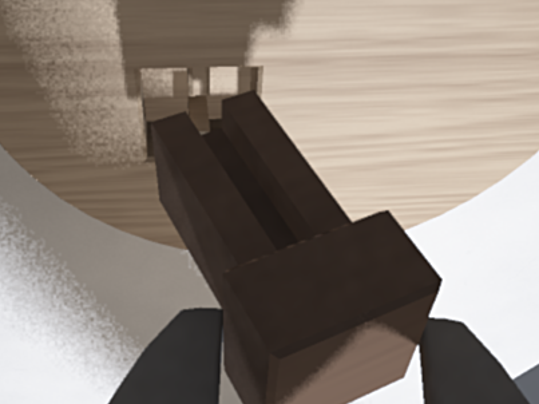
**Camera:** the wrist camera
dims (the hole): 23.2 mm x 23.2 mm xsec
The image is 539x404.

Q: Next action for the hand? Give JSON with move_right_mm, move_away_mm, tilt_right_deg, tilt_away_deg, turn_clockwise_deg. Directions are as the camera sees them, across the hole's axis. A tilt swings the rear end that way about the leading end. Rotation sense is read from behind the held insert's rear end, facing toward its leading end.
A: {"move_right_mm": -0.4, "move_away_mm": 4.6, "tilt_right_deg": -21, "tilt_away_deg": -1, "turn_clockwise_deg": 1}
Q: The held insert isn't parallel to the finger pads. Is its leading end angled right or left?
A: Left
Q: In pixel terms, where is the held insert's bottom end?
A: (204, 147)
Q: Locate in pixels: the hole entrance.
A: (200, 116)
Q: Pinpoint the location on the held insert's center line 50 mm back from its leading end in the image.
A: (337, 351)
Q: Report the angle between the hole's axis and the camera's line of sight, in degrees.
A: 42.0°
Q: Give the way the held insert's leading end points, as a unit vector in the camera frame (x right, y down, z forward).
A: [-0.45, -0.75, 0.48]
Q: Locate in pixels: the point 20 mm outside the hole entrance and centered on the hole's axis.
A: (206, 189)
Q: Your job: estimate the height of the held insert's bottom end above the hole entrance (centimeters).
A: 1.3 cm
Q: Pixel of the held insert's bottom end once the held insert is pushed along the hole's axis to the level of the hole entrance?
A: (200, 99)
